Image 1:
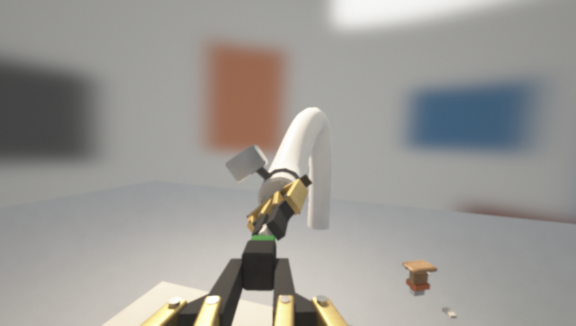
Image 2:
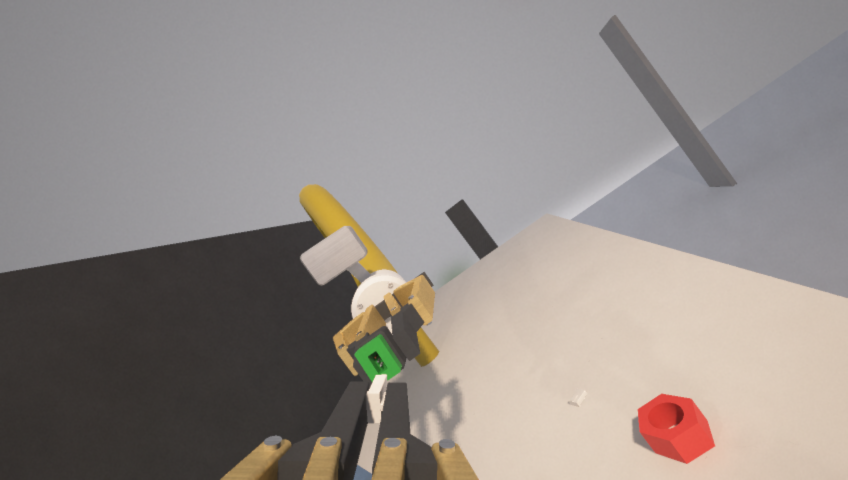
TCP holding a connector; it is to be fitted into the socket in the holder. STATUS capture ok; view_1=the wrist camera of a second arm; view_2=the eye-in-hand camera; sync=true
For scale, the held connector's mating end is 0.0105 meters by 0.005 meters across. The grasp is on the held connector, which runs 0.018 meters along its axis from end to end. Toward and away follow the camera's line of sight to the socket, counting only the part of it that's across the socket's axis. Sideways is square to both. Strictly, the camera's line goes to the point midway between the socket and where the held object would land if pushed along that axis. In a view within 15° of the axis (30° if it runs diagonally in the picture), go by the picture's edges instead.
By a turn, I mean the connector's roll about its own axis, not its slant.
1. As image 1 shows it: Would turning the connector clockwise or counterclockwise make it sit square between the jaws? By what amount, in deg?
counterclockwise, 6°

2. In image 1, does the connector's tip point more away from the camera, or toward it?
toward

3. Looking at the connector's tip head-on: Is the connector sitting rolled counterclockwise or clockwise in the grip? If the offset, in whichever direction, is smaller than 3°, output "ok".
clockwise

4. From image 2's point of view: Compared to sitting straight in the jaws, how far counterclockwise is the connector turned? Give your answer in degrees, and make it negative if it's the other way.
6
